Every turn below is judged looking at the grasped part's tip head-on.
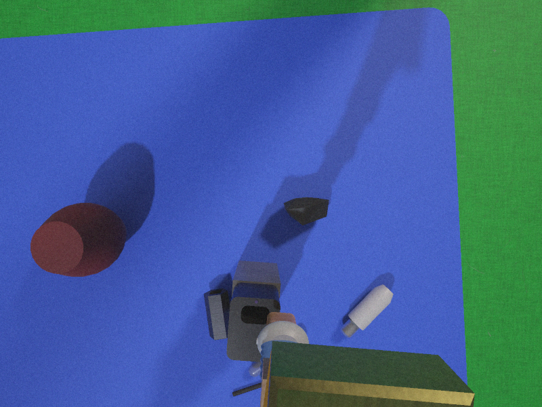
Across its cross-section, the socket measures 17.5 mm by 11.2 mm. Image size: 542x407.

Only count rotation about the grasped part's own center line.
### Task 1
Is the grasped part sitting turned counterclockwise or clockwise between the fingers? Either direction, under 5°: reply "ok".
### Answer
ok
